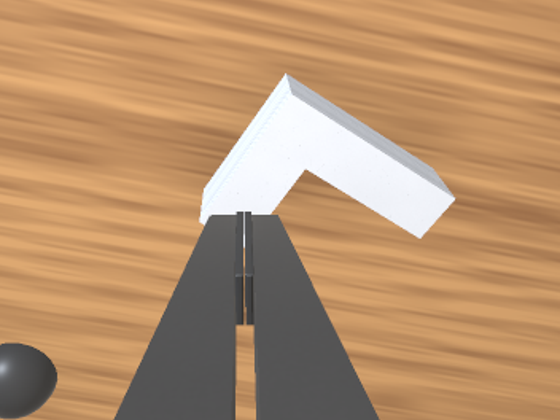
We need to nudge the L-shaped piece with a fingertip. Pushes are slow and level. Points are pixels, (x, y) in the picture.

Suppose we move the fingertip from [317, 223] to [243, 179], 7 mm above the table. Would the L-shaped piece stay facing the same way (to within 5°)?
No

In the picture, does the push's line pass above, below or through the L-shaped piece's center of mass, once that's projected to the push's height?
Below it

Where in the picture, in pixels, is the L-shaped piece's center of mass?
[316, 163]

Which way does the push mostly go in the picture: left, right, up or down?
left
